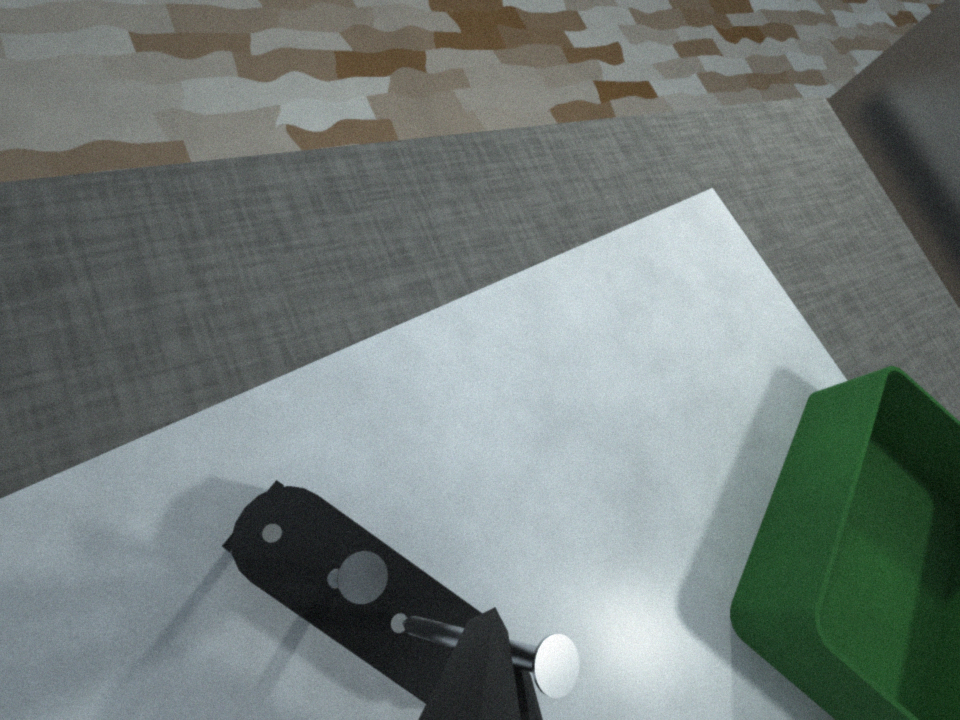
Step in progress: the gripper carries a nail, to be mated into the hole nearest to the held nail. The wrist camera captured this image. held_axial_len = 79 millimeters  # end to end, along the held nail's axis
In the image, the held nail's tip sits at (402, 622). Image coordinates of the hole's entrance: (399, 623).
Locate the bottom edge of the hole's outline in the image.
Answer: (399, 633)

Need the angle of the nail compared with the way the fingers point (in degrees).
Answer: 38.1

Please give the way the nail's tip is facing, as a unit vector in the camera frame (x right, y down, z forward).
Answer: [-0.53, 0.26, 0.81]

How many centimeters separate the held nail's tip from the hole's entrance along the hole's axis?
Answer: Unclear when looking along the axis: about 0.00 to 0.60 cm. A look from the side would help.

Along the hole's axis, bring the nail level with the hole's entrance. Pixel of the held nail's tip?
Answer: (401, 622)

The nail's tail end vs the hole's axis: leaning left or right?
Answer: Right

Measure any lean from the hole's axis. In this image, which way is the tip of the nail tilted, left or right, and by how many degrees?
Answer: Left, 11.5 degrees

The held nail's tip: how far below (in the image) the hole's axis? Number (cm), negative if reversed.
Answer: -0.03

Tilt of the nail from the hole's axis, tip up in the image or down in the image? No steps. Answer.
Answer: Up
